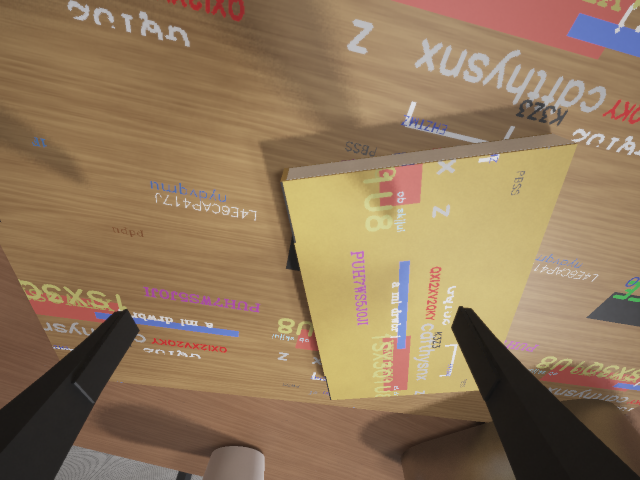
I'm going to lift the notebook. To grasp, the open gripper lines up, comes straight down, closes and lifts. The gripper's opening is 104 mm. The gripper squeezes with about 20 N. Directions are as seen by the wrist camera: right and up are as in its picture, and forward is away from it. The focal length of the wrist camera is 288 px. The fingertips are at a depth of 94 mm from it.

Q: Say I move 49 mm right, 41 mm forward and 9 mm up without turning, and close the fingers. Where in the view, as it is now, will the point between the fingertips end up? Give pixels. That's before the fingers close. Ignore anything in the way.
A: (406, 274)

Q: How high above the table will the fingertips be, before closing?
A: 3 mm

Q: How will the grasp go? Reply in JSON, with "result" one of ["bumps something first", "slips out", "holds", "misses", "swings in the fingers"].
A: {"result": "holds"}

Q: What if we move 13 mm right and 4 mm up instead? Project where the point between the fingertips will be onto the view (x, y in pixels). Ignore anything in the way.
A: (332, 305)

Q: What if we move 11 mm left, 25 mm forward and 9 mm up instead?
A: (271, 280)
